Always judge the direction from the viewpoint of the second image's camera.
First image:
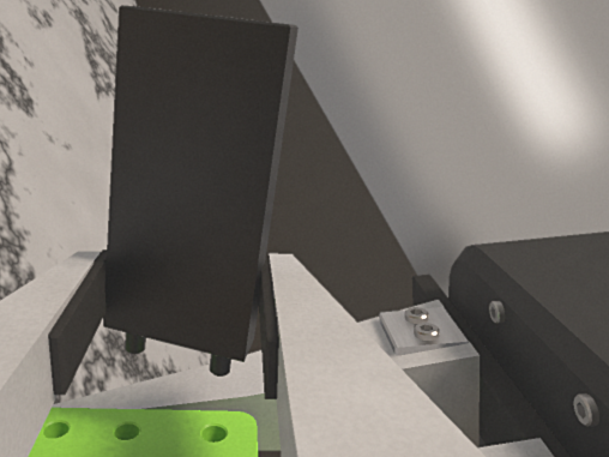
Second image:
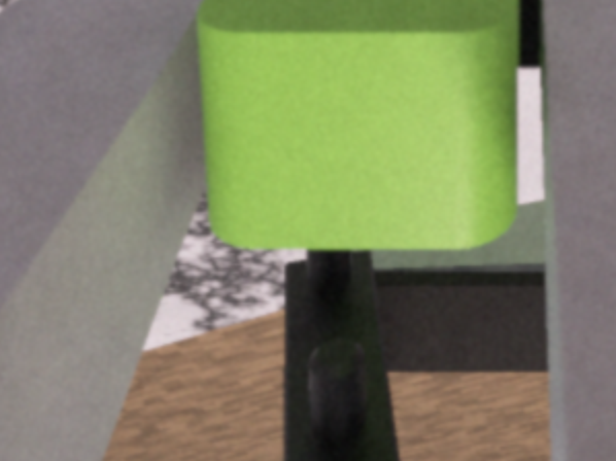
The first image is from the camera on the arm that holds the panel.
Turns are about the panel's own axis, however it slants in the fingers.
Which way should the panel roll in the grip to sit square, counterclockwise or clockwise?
clockwise
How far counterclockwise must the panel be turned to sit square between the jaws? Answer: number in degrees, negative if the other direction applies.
-13
